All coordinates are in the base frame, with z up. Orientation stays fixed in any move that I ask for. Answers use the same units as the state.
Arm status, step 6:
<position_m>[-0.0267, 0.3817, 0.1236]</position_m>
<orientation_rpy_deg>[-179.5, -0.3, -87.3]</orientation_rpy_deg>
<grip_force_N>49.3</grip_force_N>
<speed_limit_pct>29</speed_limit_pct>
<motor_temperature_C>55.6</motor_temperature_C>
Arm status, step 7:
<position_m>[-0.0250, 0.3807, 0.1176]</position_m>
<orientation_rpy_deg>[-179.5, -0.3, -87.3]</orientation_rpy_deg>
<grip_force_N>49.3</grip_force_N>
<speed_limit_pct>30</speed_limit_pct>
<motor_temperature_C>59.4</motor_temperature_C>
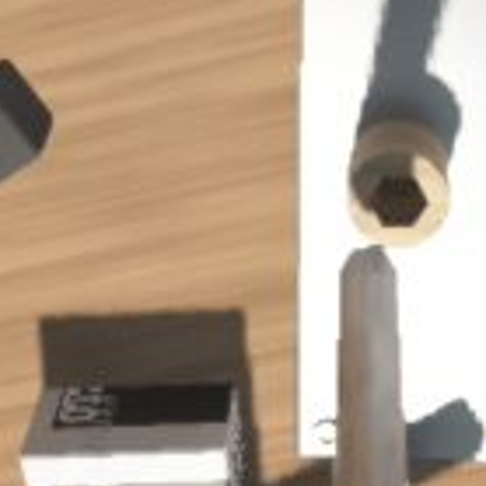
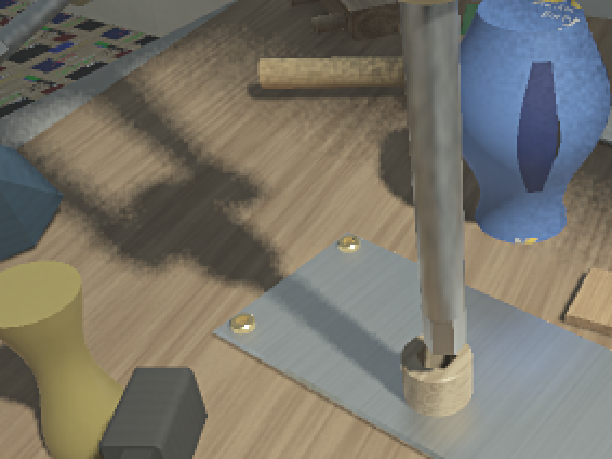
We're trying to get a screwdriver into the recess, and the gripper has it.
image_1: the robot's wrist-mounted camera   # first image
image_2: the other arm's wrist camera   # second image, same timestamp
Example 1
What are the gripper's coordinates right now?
[-0.0250, 0.3807, 0.1176]
